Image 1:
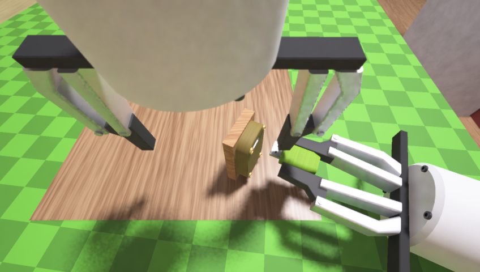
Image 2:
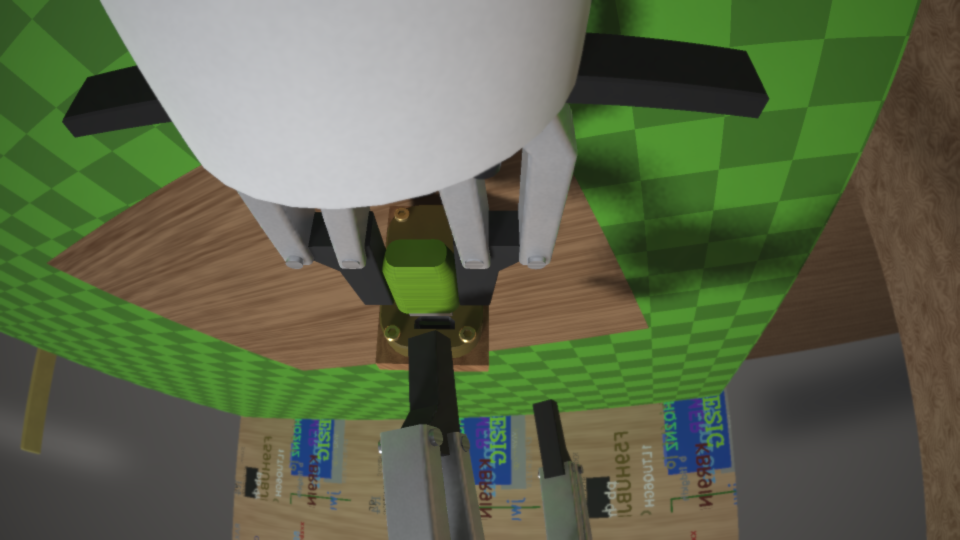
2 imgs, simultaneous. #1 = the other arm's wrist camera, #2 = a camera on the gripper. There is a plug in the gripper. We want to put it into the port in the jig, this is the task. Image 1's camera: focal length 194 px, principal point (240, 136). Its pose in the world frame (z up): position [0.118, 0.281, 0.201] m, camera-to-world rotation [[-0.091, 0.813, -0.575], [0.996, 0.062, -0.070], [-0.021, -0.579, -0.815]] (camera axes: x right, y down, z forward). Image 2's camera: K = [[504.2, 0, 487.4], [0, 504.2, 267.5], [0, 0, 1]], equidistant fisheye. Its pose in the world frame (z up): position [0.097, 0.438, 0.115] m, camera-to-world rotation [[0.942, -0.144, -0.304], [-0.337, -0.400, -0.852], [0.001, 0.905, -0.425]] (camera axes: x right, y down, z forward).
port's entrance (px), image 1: (256, 142)
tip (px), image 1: (271, 148)
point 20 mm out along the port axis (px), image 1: (277, 151)
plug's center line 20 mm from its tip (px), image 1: (294, 157)
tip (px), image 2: (431, 309)
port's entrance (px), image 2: (434, 322)
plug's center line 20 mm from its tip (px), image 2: (424, 284)
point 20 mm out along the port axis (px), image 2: (430, 302)
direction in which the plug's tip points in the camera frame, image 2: [0.00, 0.45, 0.89]
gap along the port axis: 14.8 mm
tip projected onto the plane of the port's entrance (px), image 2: (434, 324)
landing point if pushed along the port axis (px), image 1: (256, 142)

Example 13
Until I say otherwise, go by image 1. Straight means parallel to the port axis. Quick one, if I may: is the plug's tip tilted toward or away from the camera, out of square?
Toward

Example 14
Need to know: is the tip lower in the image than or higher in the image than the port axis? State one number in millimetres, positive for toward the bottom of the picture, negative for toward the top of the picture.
-0.4

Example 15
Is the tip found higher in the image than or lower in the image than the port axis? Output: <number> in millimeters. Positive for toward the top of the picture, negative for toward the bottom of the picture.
0.4

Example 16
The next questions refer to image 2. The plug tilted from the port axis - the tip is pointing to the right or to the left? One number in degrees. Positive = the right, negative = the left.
2

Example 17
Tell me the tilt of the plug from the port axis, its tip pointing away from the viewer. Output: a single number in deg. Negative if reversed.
-2

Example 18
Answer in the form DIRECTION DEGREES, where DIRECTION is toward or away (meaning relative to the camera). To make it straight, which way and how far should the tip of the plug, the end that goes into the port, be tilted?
away 2

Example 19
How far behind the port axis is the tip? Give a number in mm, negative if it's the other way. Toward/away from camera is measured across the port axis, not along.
-0.7
